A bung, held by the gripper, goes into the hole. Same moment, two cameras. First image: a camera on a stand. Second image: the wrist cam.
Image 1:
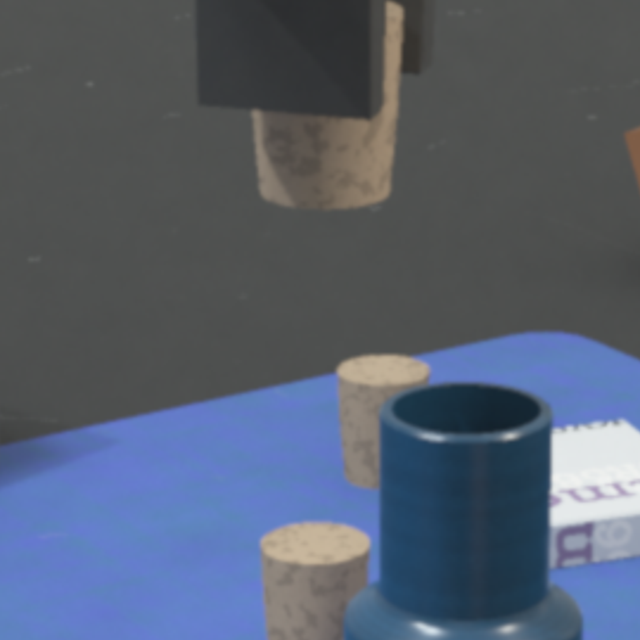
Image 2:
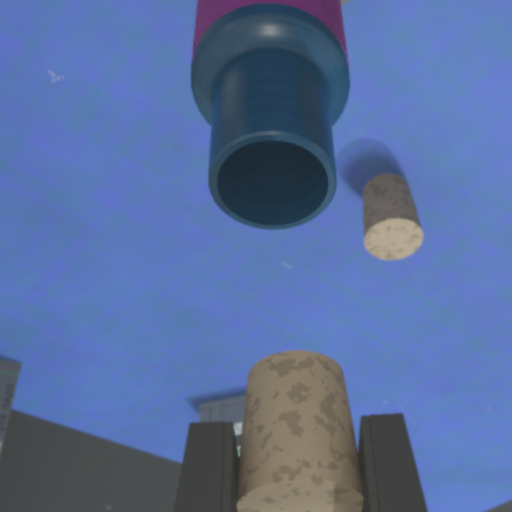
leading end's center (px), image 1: [325, 191]
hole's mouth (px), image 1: [466, 408]
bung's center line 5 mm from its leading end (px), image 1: [325, 151]
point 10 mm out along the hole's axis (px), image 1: [467, 331]
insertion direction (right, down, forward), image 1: [-0.02, 0.97, 0.26]
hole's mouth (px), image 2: [273, 185]
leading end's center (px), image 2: [295, 378]
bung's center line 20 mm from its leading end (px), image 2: [300, 493]
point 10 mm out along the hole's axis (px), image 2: [273, 228]
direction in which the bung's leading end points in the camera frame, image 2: [-0.07, -0.79, 0.61]
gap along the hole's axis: 27.0 mm
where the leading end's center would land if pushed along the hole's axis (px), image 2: [291, 256]
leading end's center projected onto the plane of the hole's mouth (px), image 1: [325, 404]
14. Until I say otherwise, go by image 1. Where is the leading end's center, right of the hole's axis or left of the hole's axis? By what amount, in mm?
left, 17.3 mm
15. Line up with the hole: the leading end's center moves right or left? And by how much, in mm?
right, 17.3 mm
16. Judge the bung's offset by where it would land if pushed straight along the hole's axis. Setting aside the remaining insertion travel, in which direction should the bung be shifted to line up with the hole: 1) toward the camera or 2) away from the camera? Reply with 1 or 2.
1
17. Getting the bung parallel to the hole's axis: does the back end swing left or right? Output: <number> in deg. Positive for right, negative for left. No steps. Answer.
0.0
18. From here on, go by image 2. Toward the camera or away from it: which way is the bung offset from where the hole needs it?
Away
